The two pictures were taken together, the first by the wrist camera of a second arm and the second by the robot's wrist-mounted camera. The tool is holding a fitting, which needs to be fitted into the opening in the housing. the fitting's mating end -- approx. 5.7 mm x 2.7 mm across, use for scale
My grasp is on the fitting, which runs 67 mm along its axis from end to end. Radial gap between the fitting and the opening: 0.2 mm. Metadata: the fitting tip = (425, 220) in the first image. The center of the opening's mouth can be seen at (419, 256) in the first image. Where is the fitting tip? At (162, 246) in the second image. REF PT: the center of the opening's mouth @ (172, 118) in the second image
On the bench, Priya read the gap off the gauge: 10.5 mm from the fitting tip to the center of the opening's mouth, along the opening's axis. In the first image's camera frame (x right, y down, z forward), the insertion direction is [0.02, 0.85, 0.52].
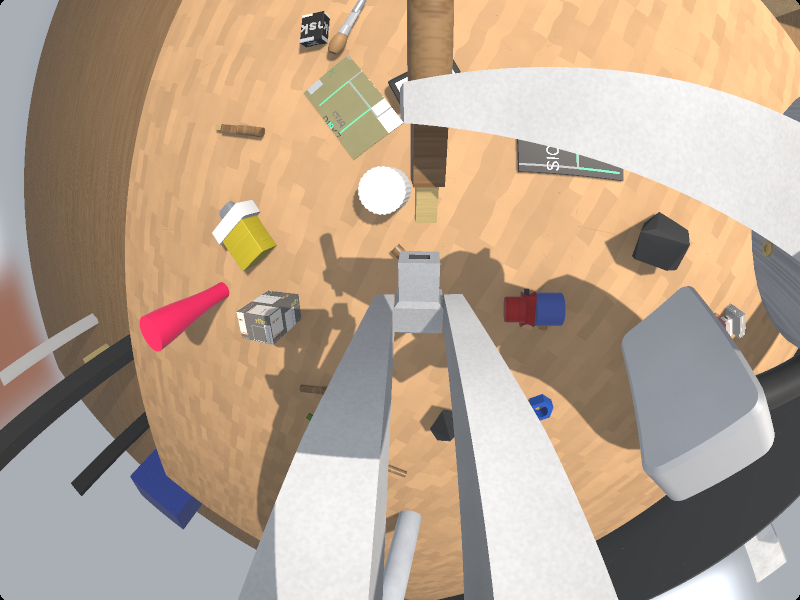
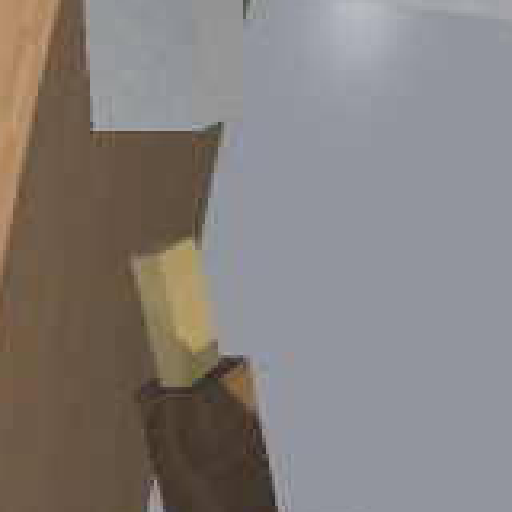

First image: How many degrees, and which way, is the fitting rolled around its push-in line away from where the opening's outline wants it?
9° counterclockwise.
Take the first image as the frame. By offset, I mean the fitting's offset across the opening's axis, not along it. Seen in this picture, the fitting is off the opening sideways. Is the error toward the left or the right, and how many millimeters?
Toward the right, 1.6 mm
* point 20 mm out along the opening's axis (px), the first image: (419, 187)
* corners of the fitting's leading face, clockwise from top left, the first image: (414, 218), (435, 218), (436, 222), (415, 223)
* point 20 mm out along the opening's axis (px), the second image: (182, 346)
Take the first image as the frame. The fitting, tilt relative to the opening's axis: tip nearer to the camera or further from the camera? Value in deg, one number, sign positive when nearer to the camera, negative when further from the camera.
-11
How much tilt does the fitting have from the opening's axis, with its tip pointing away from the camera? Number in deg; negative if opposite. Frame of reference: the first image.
11
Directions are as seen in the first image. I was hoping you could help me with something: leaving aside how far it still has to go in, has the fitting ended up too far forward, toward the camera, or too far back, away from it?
back
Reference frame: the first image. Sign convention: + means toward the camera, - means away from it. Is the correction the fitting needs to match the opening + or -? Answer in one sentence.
The correction is +.
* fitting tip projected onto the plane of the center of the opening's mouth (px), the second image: (156, 121)
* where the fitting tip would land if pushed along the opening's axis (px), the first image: (425, 256)
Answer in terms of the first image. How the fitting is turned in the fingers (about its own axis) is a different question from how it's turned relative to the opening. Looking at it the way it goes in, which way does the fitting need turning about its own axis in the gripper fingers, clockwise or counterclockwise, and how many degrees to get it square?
30° clockwise
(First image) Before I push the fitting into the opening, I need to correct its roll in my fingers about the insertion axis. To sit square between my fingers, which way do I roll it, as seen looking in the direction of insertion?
Clockwise
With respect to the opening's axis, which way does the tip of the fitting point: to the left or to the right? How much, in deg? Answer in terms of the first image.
left, 1°
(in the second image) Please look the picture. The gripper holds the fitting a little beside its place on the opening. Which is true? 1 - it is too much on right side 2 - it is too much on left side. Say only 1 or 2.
2
